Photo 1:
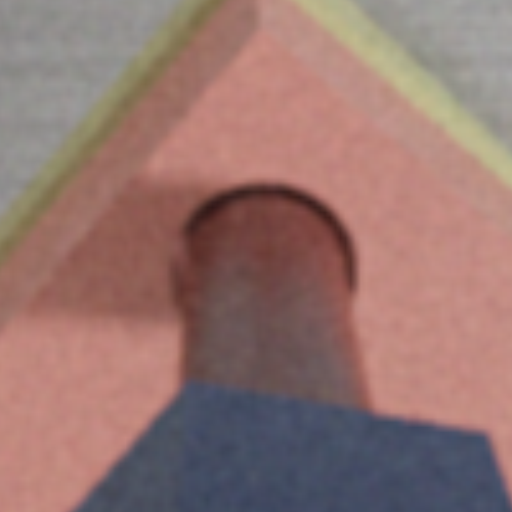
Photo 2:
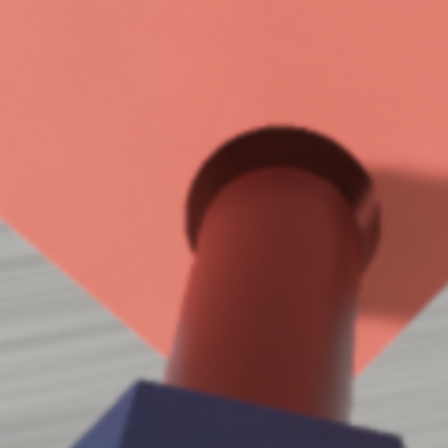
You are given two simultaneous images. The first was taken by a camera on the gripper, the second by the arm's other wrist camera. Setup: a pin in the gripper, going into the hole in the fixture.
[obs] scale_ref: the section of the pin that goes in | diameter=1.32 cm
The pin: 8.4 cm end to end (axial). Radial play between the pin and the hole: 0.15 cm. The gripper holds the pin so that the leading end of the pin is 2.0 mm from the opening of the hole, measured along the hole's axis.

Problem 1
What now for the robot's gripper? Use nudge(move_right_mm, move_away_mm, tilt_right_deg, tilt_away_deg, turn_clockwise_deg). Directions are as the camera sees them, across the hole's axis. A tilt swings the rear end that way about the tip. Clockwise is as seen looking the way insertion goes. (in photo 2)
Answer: nudge(-0.2, -1.0, 0, 0, 0)
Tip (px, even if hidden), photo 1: (263, 269)
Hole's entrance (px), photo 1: (263, 273)
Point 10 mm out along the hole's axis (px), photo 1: (266, 310)
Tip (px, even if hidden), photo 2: (281, 239)
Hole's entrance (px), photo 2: (282, 220)
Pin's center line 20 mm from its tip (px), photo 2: (267, 328)
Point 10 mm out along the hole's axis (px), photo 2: (276, 261)
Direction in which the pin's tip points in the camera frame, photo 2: [0.03, -0.40, 0.91]
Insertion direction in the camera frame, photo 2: [0.03, -0.40, 0.91]
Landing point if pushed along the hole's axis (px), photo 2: (282, 232)
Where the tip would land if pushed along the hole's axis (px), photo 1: (263, 262)
